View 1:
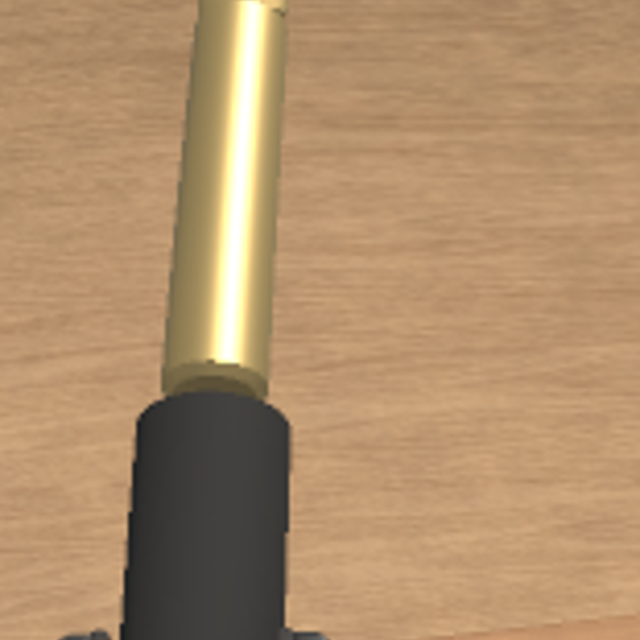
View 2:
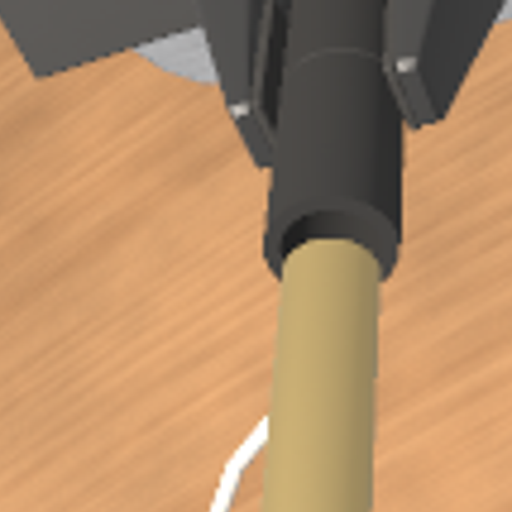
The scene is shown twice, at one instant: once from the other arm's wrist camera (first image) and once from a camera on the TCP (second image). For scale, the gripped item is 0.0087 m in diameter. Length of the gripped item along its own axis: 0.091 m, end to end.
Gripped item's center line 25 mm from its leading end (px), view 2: [318, 469]
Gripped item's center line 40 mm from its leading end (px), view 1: [241, 31]
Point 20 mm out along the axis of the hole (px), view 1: [227, 225]
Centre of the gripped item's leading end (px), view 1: [214, 397]
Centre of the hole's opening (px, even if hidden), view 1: [213, 430]
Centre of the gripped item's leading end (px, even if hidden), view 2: [331, 269]
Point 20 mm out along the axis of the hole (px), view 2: [321, 400]
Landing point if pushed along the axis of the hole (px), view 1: [212, 430]
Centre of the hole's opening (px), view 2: [331, 248]
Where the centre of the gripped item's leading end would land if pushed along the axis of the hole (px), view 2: [333, 248]
